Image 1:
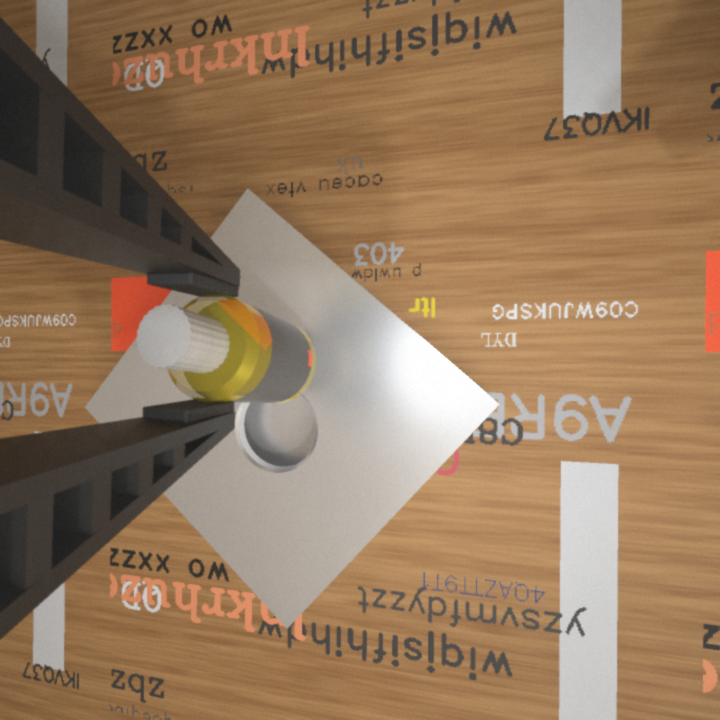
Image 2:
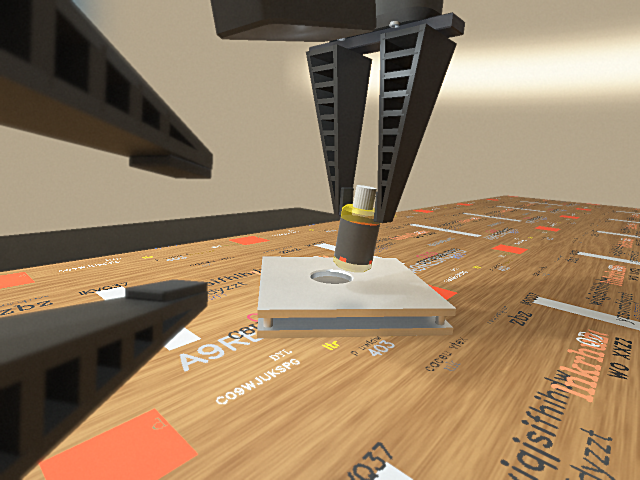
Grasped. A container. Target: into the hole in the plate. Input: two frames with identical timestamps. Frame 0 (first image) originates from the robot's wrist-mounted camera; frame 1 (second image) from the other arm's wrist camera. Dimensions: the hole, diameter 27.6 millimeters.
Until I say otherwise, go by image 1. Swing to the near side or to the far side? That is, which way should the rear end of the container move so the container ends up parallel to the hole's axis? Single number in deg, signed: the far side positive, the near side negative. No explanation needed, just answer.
-1

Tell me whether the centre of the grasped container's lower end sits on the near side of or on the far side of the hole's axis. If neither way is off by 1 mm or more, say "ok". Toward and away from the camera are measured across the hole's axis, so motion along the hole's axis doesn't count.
Near side

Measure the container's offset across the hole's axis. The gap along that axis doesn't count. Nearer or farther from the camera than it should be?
nearer

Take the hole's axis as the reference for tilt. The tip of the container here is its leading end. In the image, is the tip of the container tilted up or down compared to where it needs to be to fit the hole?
down

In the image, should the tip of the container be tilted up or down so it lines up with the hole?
up

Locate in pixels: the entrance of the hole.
[275, 428]

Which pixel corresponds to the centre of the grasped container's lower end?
[281, 363]

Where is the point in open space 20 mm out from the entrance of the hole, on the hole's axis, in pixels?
[245, 439]

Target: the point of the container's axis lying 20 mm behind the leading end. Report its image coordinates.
[245, 354]

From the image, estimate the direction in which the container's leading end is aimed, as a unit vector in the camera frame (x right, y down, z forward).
[0.25, 0.11, 0.96]

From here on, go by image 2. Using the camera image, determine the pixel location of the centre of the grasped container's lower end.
[351, 266]

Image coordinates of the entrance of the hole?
[331, 276]

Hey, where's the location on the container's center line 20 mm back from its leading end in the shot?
[357, 234]

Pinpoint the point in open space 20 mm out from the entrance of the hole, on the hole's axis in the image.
[333, 247]

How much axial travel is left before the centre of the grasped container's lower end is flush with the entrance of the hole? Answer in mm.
13 mm

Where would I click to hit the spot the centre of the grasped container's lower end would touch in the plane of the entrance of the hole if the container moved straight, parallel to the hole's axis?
[350, 287]

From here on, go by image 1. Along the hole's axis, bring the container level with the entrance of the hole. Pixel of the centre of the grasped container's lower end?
[298, 362]

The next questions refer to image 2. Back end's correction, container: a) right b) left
b

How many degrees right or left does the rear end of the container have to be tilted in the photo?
6° left.
